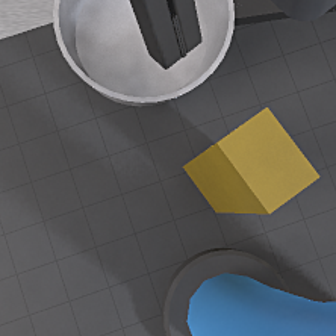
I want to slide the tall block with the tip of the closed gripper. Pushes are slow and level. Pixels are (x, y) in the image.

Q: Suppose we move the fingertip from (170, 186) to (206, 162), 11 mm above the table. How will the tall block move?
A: It slides, and turns clockwise by about 50° (seen from above).
